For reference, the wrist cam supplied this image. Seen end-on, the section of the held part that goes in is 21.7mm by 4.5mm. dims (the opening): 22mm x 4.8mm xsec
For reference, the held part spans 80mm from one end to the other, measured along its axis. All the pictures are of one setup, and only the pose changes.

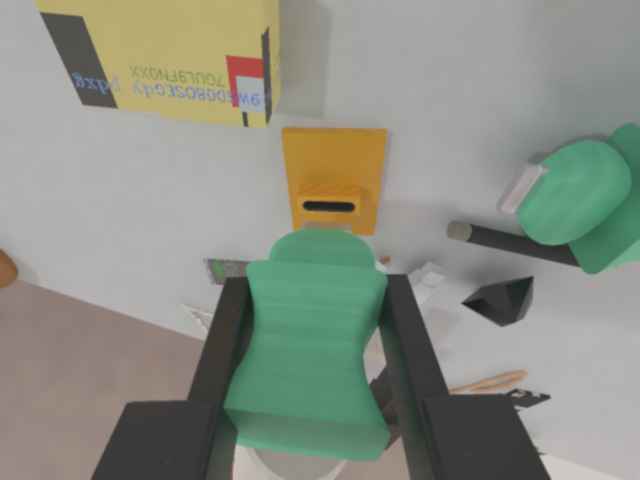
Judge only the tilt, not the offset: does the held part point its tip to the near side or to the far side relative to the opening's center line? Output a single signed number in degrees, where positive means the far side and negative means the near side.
-0.2
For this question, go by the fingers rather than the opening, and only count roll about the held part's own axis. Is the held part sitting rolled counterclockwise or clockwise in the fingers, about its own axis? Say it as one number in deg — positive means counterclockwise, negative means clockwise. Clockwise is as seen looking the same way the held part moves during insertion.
1.7
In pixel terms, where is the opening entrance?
[328, 206]

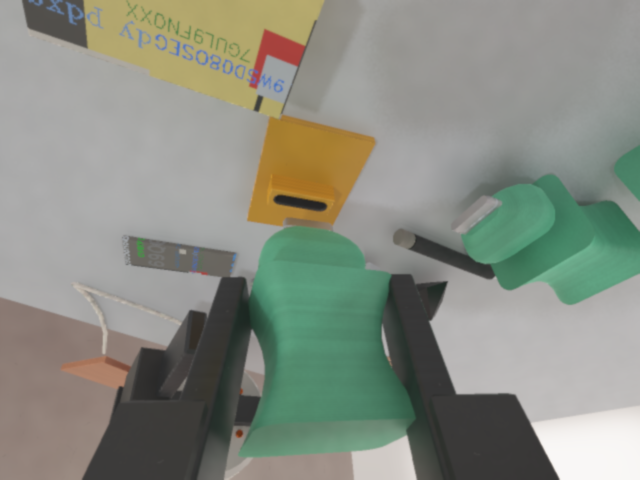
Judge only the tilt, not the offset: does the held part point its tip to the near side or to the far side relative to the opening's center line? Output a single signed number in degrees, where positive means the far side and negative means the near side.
1.9
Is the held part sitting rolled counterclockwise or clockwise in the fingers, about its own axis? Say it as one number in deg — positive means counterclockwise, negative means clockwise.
-17.3
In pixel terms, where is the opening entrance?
[300, 203]

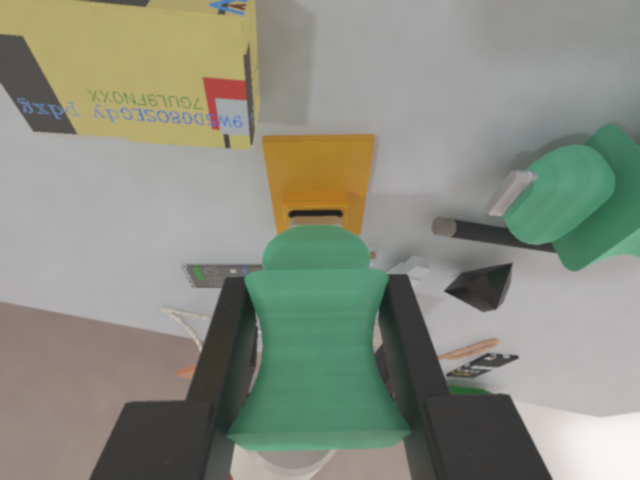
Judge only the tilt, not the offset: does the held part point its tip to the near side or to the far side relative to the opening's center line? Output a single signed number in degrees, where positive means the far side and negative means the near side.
0.0
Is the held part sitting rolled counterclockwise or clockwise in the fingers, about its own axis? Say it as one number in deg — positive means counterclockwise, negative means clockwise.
0.0
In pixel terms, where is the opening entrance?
[315, 214]

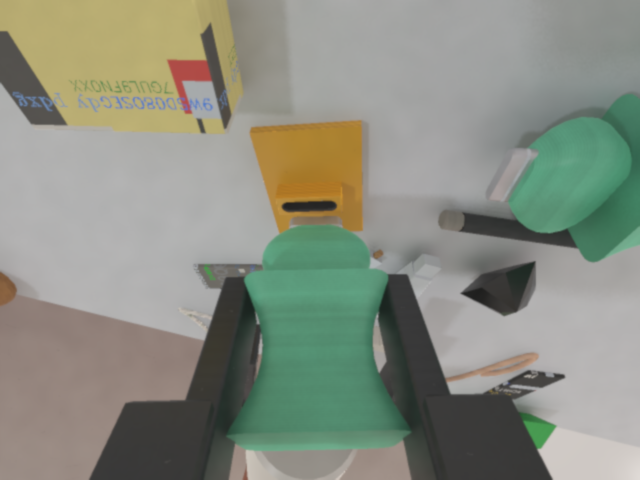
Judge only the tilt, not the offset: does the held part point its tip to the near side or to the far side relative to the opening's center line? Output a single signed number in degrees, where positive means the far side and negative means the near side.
-2.5
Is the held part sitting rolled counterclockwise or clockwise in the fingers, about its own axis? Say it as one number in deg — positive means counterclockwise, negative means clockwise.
0.4
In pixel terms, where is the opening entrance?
[309, 206]

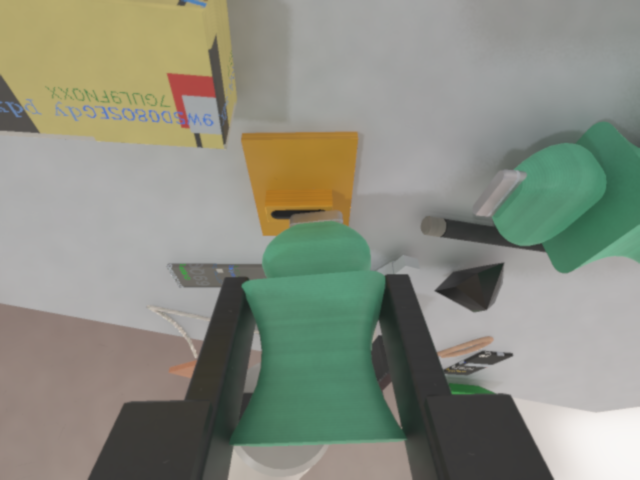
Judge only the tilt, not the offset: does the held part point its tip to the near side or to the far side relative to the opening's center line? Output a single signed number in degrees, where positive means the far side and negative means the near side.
-3.8
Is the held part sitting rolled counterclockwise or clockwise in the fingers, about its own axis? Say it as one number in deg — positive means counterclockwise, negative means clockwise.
7.6
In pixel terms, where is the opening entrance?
[299, 214]

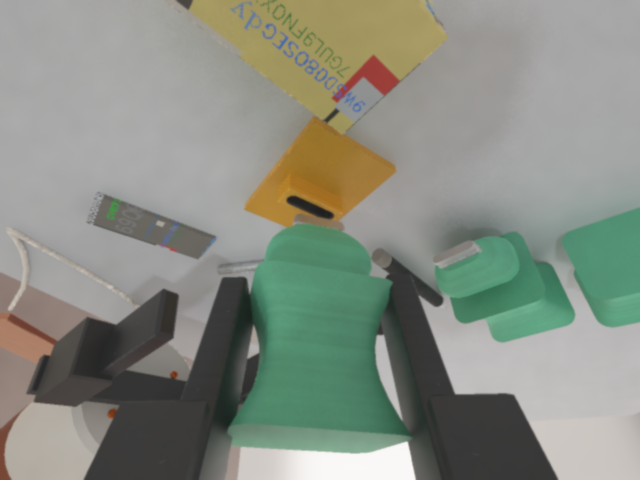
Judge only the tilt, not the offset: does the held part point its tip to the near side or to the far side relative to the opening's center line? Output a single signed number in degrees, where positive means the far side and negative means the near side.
1.8
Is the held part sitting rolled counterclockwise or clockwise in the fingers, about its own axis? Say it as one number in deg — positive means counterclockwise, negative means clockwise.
-15.0
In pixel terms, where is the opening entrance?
[310, 208]

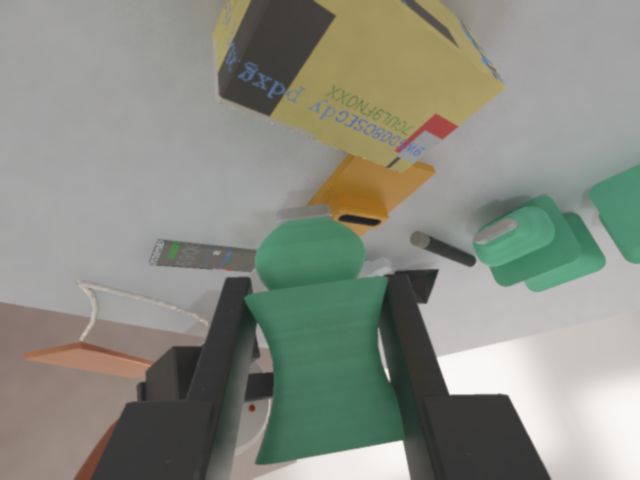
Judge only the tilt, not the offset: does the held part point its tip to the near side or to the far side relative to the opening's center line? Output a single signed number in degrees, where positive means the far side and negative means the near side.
-4.5
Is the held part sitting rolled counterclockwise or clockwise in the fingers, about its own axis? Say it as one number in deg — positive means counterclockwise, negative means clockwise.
-1.3
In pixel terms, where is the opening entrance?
[360, 220]

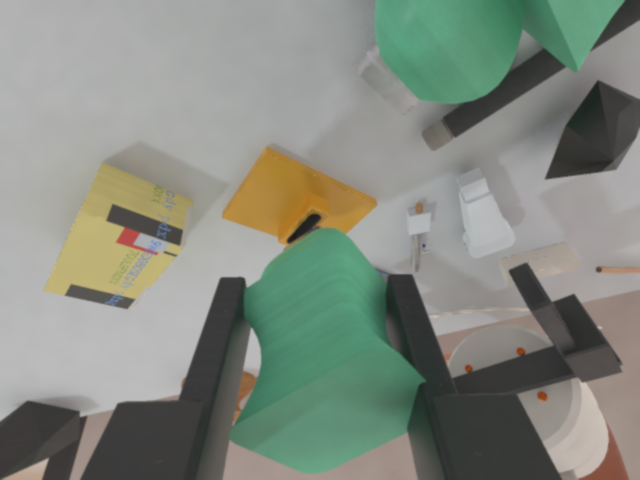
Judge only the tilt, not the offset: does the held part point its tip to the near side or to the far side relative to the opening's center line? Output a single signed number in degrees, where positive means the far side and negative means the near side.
16.4
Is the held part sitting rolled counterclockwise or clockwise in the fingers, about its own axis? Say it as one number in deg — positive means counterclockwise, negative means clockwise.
33.8
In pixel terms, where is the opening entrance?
[303, 229]
